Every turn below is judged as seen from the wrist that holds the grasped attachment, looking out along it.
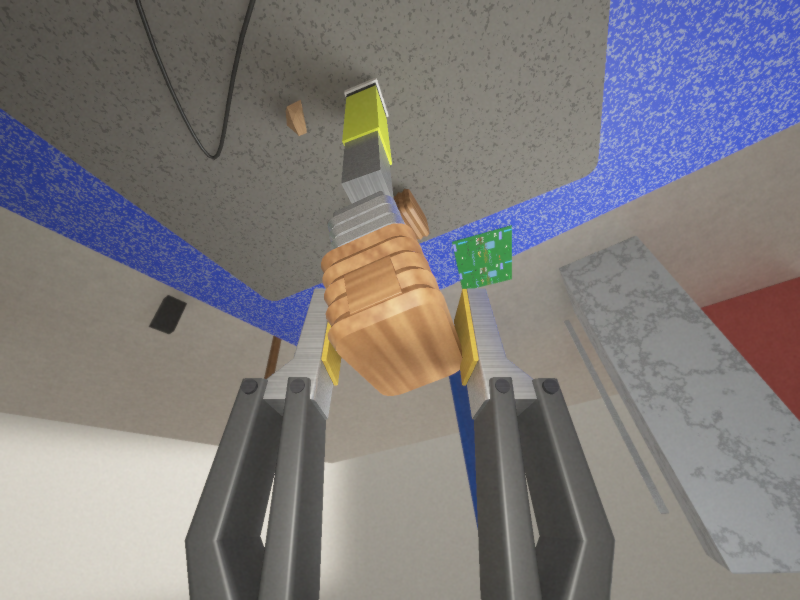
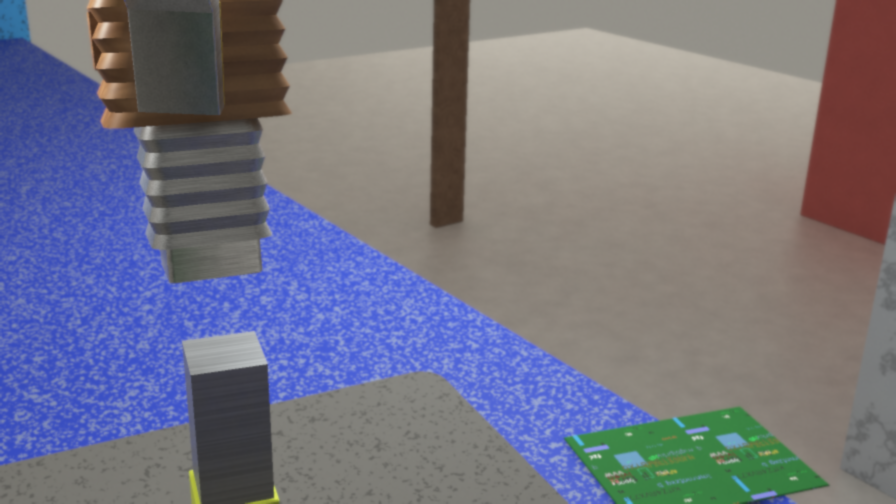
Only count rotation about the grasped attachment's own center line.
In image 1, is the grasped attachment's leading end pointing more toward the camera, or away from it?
away
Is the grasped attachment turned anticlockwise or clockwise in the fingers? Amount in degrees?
19 degrees anticlockwise
